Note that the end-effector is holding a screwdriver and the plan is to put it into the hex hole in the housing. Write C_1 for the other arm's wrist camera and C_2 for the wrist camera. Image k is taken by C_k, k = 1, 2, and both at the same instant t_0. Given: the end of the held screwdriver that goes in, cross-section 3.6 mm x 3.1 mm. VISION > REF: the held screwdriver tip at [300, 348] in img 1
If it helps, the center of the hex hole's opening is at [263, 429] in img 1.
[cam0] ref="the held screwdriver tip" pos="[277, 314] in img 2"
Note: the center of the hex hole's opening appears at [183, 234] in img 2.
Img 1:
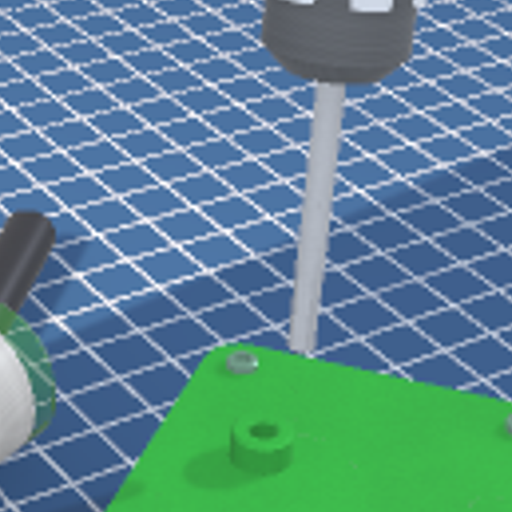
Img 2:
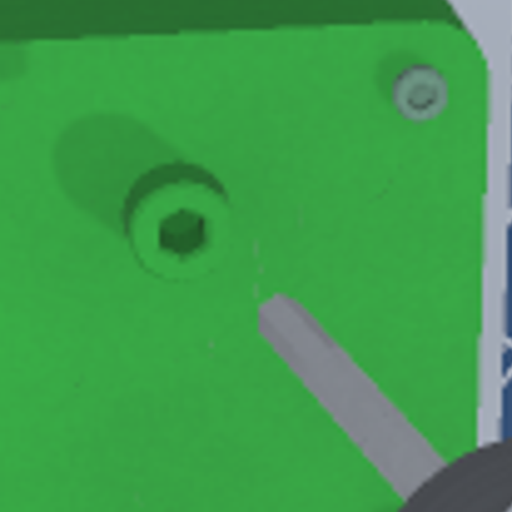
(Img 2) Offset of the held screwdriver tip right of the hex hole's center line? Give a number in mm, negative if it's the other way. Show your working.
Tip at [277, 314], hex hole at [183, 234]
Gap along the axis ≈ 9.5 mm
Pushed straight in, it lands at [258, 262]
Its miss has a component of 62.9 px right
Scale that way ≈ 13.32 px/mm
Offset = 62.9 / 13.32 = 4.7 mm
Final answer: 4.7

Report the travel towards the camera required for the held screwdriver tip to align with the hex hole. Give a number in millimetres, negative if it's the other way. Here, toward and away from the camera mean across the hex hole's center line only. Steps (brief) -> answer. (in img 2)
Img 2: tip at [277, 314], hex hole at [183, 234]
Img 1: tip at [300, 348], hex hole at [263, 429]
Let g be the gap along the axis, d the offset away from img 2's camera, and s the offset to the right in img 2
s ≈ 4.7 mm
In img 2 it looks 7.5 mm out along the axis: 0.41 g + 0.91 d - 0.03 s = 7.5
In img 1 it looks 10.5 mm out along the axis: 0.81 g + 0.58 s = 10.5
Solving: g = 9.6 mm, d = 4.1 mm
Final answer: 4.1

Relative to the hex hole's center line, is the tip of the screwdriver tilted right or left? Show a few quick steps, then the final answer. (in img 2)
Tip at [277, 314]
20 mm back along its center line: [381, 432]
If it were straight, that would be at [323, 442]
The difference has a component of 58.6 px right
At about 15.3 px/mm, that's 58.6 / 15.3 = 3.8 mm
Its back end leans asin(3.8 / 20) = 11° that way, so its tip points left
Final answer: left

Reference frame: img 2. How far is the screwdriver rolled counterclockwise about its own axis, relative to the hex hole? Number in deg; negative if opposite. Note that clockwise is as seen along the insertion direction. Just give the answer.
0

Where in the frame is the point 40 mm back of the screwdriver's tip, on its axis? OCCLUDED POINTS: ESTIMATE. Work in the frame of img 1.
[335, 45]

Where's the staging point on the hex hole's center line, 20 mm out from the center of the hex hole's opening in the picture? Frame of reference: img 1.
[271, 296]

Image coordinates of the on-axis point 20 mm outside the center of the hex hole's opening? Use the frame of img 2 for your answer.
[217, 349]

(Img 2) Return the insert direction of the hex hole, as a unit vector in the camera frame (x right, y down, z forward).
[-0.15, -0.42, 0.89]

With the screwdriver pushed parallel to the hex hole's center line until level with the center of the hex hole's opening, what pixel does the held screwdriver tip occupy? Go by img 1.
[296, 409]

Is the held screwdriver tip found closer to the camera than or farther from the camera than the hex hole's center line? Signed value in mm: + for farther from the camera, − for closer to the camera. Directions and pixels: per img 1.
4.8
